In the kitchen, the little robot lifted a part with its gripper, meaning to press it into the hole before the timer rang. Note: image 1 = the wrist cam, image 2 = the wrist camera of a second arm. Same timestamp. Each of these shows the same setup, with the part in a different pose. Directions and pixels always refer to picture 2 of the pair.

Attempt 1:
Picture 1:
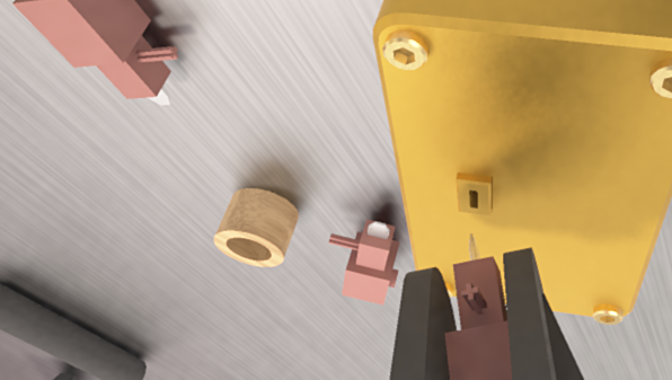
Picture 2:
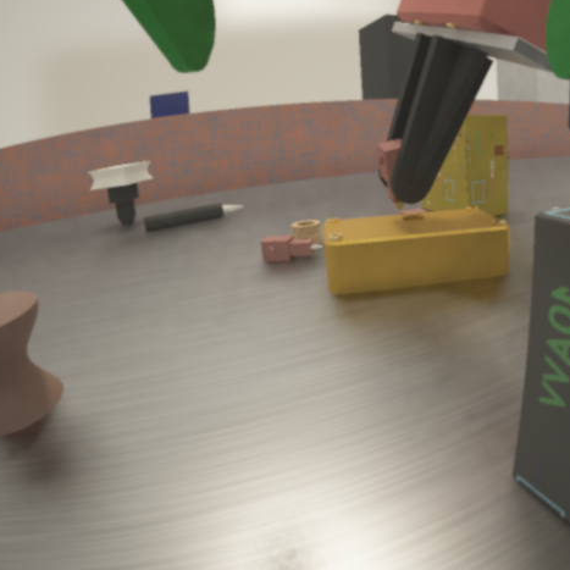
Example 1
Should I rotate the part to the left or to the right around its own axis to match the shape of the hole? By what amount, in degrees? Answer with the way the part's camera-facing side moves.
left, 10°

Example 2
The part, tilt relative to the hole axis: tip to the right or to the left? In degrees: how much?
right, 3°

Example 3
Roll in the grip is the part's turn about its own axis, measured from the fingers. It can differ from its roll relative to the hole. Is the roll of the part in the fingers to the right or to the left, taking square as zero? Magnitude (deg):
0°

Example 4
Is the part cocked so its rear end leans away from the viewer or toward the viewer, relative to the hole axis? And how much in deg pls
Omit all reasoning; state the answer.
toward, 18°

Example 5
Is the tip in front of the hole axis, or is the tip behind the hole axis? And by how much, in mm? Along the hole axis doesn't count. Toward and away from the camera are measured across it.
in front, 1 mm
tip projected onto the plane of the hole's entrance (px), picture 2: [400, 216]

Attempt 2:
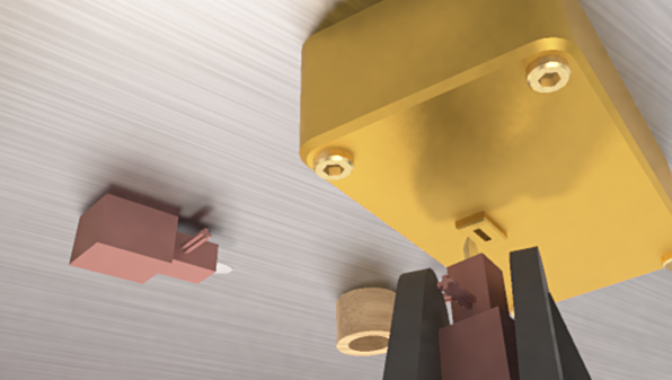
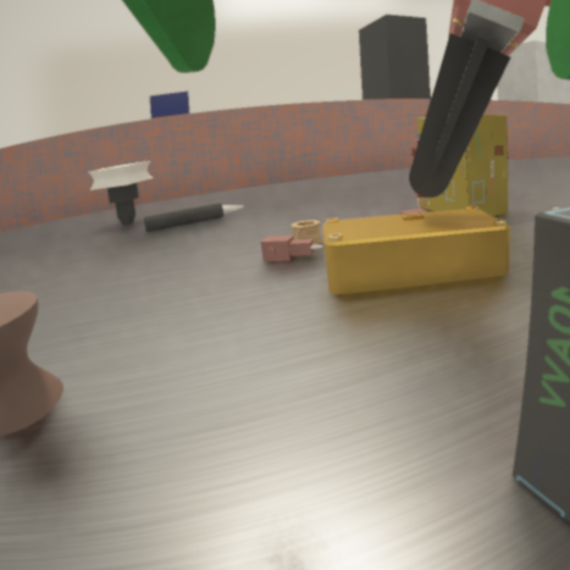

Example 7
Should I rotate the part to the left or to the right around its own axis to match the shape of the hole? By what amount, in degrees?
left, 1°

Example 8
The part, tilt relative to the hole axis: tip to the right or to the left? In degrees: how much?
left, 6°

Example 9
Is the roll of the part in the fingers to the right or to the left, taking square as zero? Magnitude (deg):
right, 17°

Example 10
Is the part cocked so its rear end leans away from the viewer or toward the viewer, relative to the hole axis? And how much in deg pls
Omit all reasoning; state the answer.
toward, 1°

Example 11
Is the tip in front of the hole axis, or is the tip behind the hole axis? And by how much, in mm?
behind, 1 mm
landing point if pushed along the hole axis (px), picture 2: [422, 214]

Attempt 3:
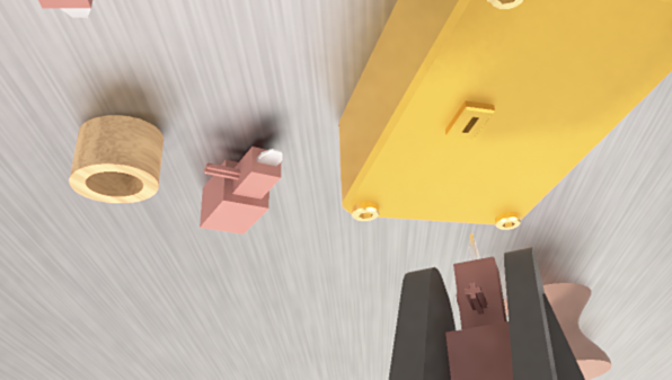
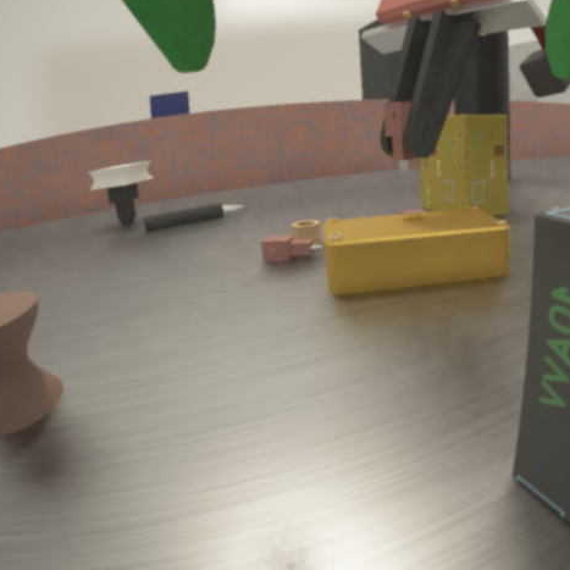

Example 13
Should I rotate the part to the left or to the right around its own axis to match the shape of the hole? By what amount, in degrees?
left, 32°

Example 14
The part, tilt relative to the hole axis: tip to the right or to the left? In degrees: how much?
0°

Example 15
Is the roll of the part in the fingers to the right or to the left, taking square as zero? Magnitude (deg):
left, 2°

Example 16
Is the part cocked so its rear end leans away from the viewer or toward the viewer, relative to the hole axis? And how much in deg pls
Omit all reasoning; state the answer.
0°

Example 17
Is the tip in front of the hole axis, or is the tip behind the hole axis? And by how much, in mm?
behind, 1 mm
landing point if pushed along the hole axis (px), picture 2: [406, 215]

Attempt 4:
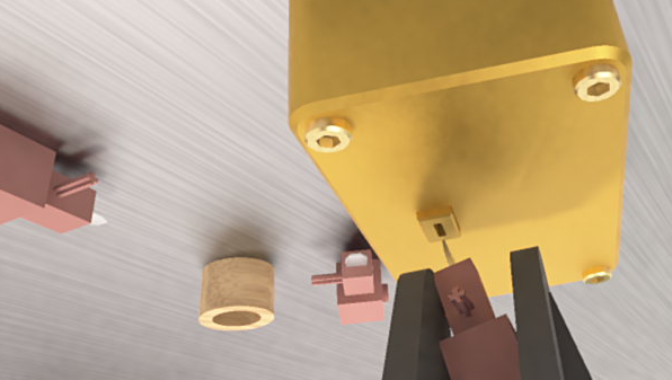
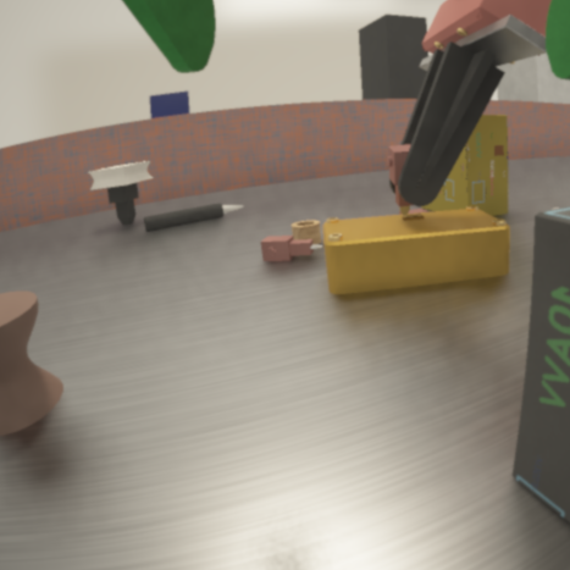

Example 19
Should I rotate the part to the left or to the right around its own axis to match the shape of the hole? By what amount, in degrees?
left, 3°

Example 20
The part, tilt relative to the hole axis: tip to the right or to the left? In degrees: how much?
left, 2°

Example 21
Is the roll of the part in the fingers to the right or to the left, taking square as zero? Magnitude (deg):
0°

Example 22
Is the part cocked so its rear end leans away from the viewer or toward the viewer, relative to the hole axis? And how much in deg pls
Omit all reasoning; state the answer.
toward, 12°

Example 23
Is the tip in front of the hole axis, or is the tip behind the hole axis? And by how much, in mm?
in front, 1 mm
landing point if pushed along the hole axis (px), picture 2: [404, 215]
